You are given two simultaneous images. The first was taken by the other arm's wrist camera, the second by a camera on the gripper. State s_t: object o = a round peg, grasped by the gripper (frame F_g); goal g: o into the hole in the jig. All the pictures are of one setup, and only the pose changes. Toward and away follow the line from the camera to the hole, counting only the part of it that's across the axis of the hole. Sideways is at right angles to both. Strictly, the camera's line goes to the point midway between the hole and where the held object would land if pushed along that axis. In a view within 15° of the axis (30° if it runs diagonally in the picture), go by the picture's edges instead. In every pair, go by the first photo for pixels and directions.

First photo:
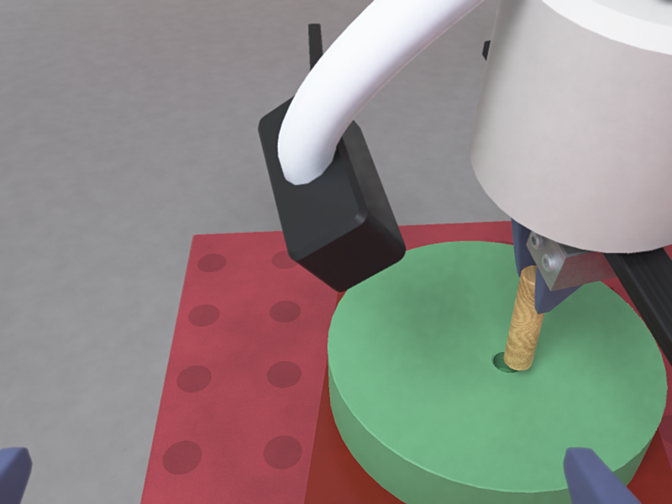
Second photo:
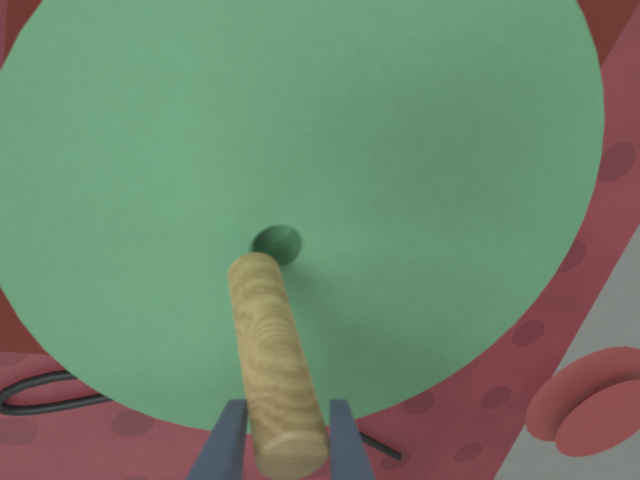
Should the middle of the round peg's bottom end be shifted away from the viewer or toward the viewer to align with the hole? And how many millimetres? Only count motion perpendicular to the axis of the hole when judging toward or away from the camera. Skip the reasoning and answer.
5.3 mm away
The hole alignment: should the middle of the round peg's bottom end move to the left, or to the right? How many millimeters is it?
3.7 mm left

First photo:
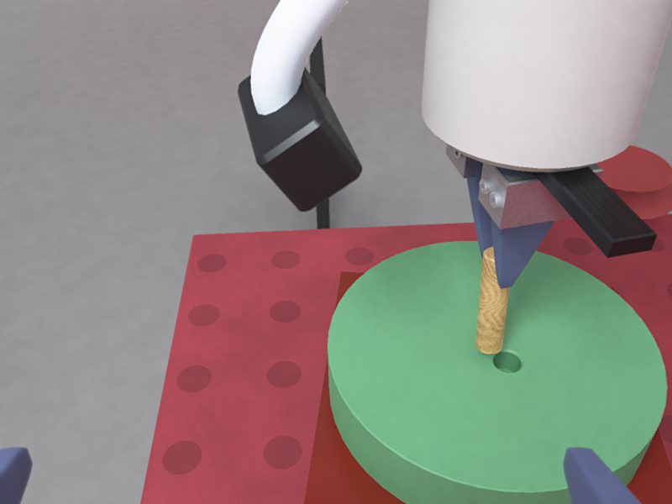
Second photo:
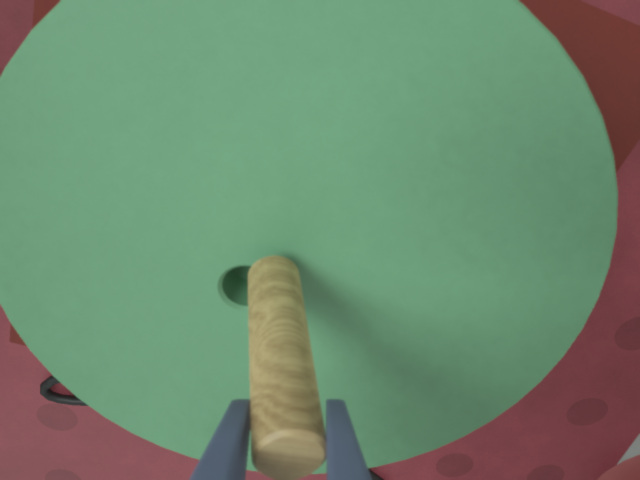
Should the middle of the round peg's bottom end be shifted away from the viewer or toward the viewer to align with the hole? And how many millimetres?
2.4 mm toward
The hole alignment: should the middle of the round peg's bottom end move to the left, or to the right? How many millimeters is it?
8.3 mm right

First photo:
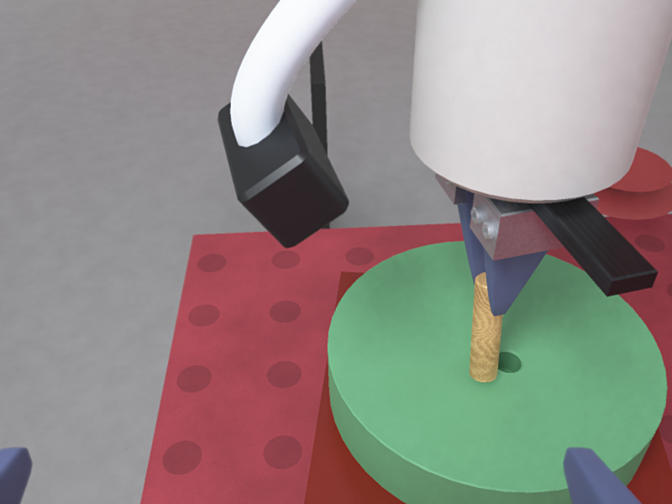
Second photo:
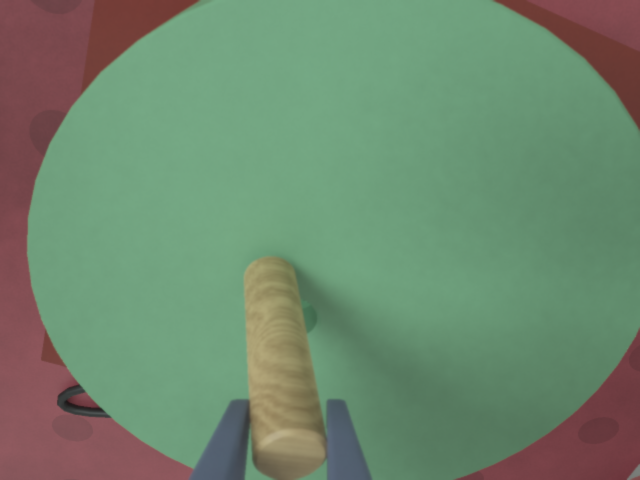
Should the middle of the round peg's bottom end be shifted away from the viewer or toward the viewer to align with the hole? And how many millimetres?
10.8 mm away
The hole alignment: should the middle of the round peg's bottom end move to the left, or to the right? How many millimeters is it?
8.2 mm right

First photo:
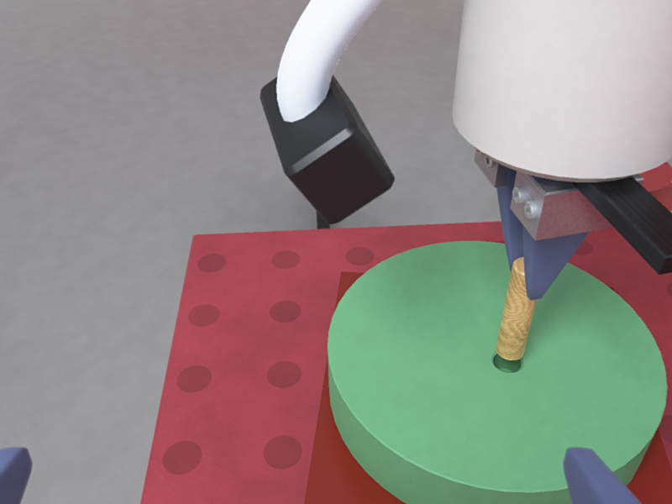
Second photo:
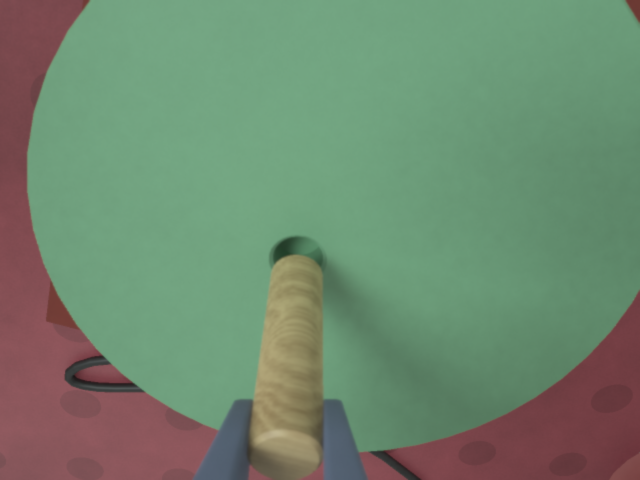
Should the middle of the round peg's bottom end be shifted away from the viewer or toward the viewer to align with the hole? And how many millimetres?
0.0 mm
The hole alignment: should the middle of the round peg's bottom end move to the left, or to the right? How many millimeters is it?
0.0 mm
